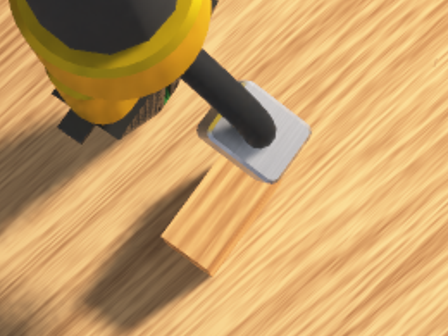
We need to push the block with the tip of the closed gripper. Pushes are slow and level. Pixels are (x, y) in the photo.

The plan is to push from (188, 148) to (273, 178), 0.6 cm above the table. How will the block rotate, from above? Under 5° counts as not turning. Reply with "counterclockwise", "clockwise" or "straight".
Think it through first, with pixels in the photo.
In the photo, it goes mostly right.
The center of mass is at (222, 208). Projected to the push's height, it's at (223, 212).
The push's line passes above the center of mass.
Pushing right, above the center of mass, turns it clockwise.
Answer: clockwise
